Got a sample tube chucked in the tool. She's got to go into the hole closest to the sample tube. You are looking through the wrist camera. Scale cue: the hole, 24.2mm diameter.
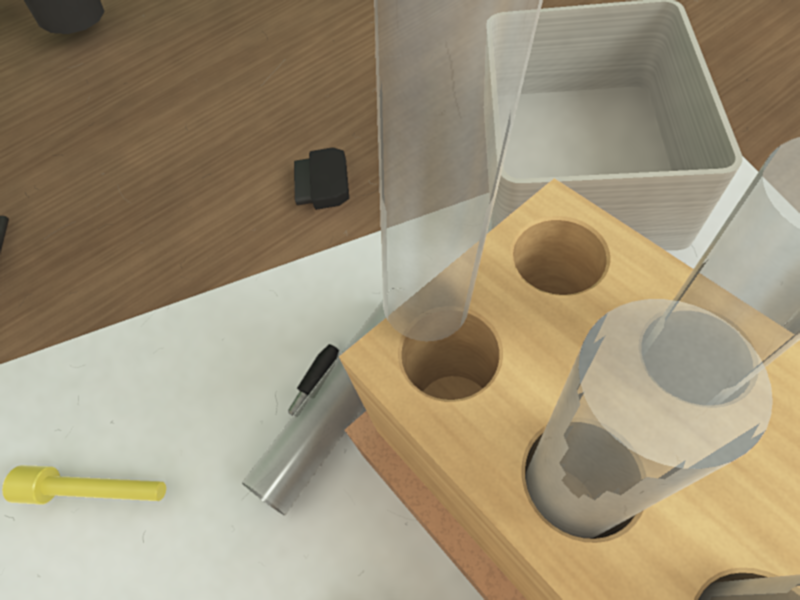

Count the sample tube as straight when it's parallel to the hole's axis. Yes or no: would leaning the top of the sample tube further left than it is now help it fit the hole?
yes
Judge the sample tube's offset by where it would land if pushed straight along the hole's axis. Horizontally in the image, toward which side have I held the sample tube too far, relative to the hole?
The left.
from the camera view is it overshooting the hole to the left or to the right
to the left
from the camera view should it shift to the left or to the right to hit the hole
to the right
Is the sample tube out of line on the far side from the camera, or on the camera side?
On the far side from the camera, 12.4 mm.
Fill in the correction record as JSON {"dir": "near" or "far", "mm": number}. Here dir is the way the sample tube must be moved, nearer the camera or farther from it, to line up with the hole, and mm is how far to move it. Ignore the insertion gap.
{"dir": "near", "mm": 12.4}
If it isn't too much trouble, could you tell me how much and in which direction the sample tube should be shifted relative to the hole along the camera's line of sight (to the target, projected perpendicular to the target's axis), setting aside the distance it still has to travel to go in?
12.4 mm toward the camera
